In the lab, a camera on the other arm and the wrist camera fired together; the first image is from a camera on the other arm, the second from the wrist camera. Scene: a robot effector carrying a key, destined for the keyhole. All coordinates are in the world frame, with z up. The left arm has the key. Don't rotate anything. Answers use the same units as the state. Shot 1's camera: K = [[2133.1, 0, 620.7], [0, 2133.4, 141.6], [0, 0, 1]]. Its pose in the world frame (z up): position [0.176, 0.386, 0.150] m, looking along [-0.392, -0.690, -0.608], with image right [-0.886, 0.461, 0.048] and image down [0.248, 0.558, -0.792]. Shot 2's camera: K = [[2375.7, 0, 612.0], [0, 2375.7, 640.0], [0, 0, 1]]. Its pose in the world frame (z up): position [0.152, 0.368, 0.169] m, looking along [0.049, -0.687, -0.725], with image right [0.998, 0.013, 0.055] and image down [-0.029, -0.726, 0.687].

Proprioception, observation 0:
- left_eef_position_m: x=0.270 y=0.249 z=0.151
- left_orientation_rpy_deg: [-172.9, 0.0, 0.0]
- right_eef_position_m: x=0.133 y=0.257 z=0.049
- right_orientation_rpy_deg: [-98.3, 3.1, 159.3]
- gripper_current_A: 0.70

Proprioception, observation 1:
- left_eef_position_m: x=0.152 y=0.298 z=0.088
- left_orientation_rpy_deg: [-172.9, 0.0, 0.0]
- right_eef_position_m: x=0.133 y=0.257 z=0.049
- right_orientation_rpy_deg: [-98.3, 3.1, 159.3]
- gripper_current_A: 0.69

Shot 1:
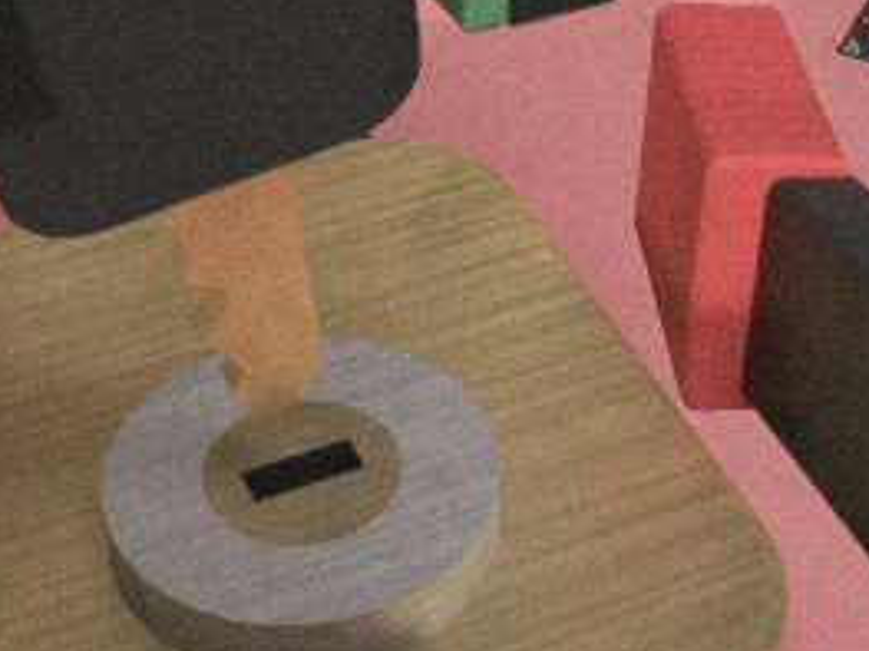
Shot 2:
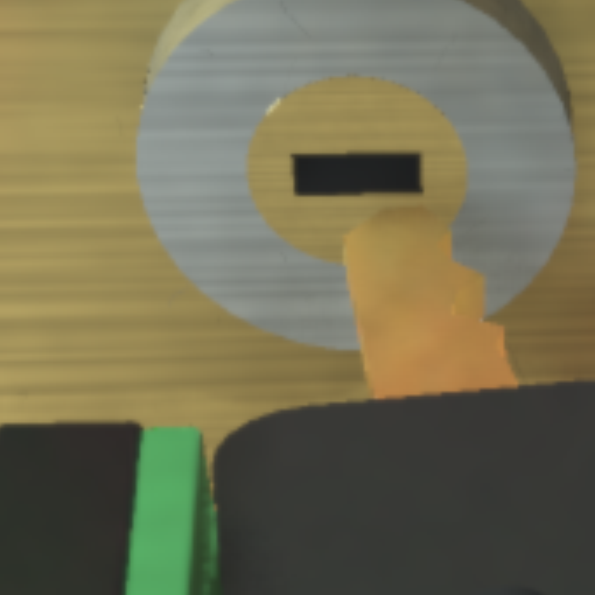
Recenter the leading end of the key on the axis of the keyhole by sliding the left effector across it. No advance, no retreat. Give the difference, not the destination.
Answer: x=-0.003 y=-0.003 z=0.000

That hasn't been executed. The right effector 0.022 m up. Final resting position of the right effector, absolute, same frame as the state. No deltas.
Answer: x=0.133 y=0.257 z=0.071
